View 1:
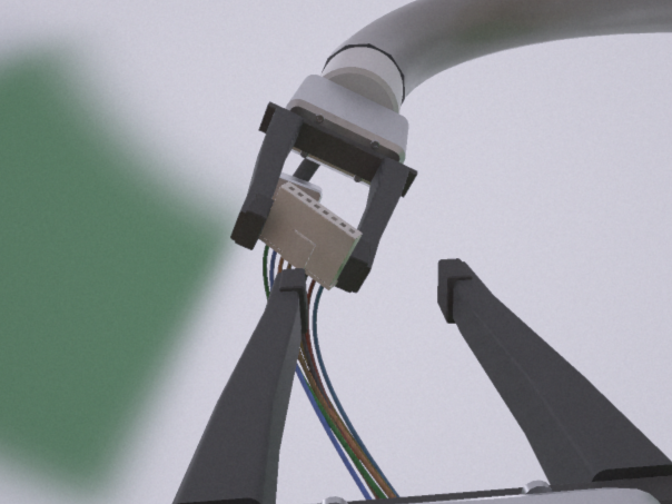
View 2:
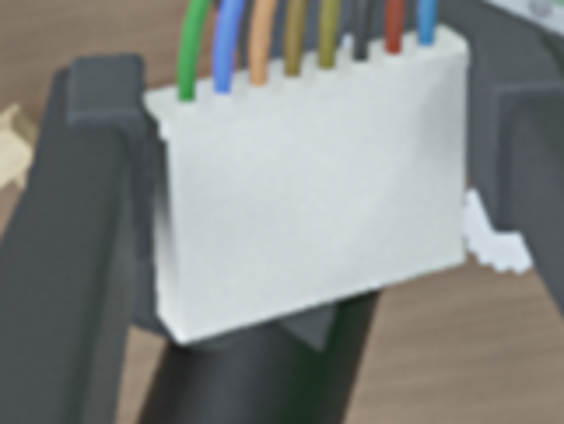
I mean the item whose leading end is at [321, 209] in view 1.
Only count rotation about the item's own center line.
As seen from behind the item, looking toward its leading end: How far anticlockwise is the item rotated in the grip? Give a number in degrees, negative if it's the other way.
21
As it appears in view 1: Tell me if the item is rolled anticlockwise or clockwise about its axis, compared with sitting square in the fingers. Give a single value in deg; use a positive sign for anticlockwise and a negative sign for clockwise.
-21
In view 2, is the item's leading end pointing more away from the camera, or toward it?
away
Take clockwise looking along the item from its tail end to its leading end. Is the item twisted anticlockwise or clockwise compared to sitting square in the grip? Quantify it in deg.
anticlockwise, 21°
